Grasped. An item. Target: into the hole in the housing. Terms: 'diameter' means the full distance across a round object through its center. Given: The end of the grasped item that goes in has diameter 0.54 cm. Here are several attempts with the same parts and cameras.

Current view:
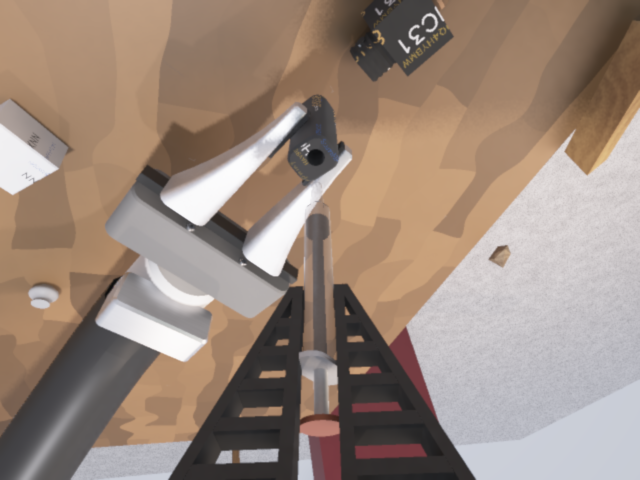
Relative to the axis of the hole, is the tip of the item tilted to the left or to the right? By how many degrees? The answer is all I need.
Left, 1°
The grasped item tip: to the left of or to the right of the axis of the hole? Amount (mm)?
Right, 1 mm
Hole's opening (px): (315, 157)
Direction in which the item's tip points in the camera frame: [-0.02, -0.72, 0.69]
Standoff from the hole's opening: 11 mm

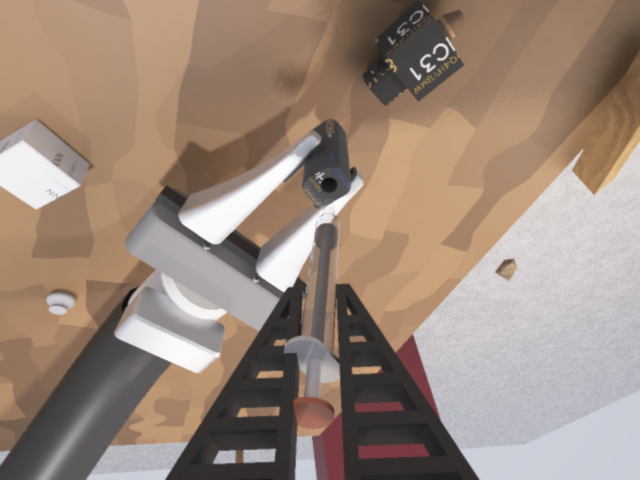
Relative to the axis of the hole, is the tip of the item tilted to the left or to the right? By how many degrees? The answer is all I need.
Right, 3°
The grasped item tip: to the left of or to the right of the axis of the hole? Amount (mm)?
0 mm
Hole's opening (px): (329, 185)
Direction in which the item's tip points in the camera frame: [0.07, -0.60, 0.79]
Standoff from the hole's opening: 9 mm

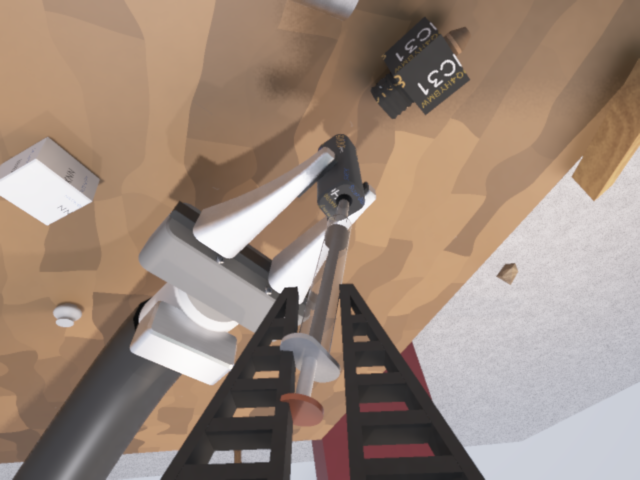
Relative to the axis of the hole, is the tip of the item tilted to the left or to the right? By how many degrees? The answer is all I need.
Right, 9°
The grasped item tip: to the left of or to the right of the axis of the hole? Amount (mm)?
0 mm
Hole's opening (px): (343, 201)
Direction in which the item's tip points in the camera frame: [0.16, -0.59, 0.79]
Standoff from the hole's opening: 9 mm

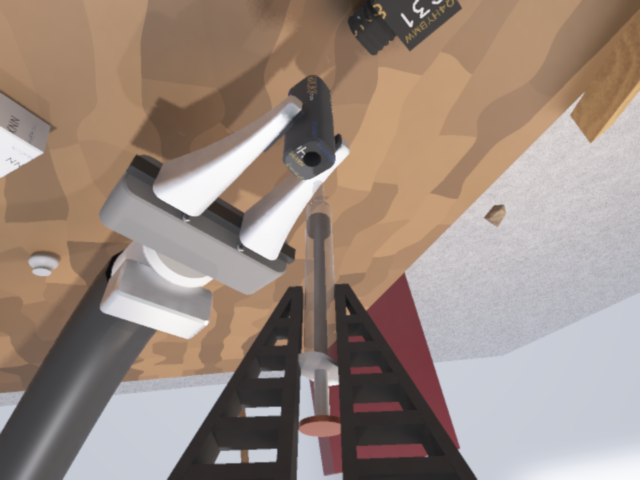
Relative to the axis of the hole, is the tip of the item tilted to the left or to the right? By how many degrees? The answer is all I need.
0°
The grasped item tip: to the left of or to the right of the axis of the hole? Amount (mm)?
Right, 2 mm
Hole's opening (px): (311, 159)
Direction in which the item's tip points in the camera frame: [-0.01, -0.73, 0.68]
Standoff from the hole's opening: 7 mm

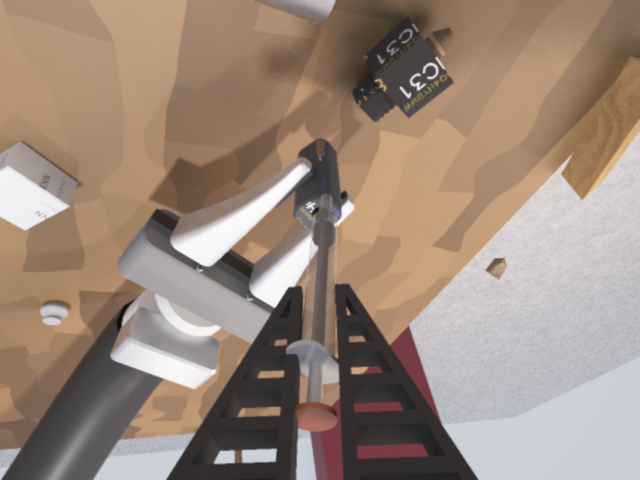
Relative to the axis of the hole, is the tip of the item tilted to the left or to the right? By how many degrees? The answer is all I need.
Right, 3°
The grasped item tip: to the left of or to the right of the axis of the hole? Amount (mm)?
Right, 3 mm
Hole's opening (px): (320, 213)
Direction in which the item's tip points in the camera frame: [0.05, -0.64, 0.77]
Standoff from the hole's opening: 2 mm

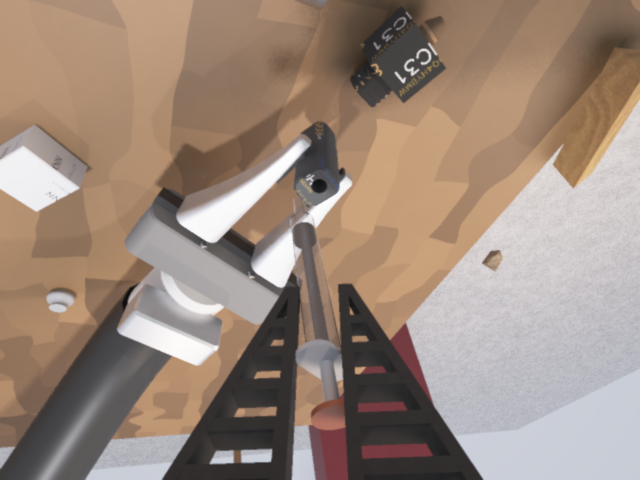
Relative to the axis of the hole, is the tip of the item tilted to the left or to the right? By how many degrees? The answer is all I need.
Left, 8°
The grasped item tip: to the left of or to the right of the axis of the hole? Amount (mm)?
Left, 9 mm
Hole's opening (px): (319, 186)
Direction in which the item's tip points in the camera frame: [-0.13, -0.62, 0.77]
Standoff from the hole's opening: 19 mm

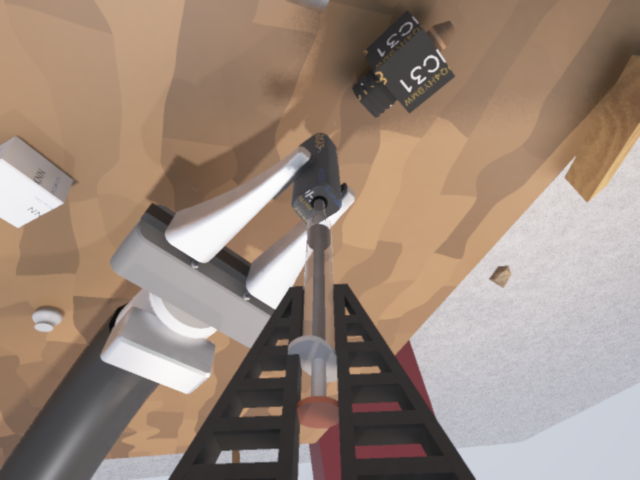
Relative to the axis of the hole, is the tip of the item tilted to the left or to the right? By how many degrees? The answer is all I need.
0°
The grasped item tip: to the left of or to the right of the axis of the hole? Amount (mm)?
0 mm
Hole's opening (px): (319, 203)
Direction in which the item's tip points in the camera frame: [0.00, -0.60, 0.80]
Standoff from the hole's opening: 0 mm

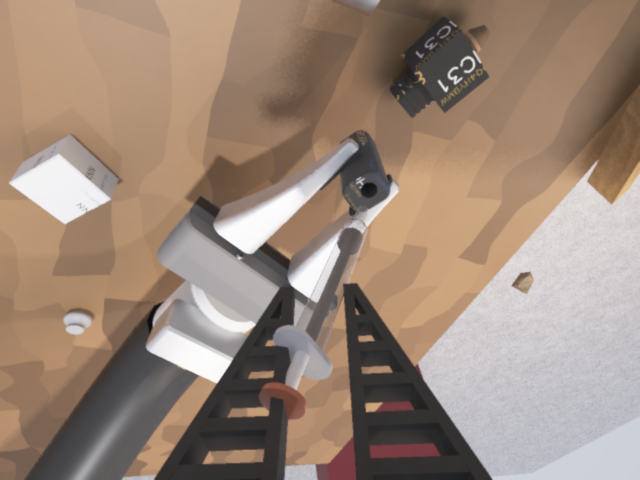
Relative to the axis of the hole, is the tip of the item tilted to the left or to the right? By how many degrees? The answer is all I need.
Right, 16°
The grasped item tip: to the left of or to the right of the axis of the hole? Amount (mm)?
Left, 4 mm
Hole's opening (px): (369, 190)
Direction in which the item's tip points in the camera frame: [0.29, -0.54, 0.79]
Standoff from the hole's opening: 12 mm
